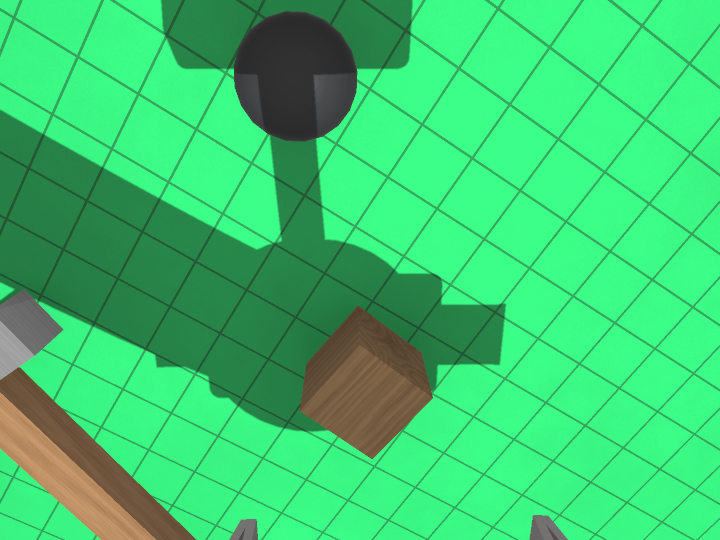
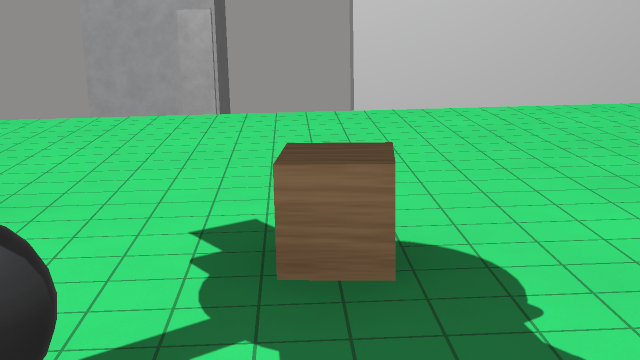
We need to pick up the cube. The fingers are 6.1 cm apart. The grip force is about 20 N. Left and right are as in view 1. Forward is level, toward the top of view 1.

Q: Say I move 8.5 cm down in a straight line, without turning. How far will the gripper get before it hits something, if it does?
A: All the way
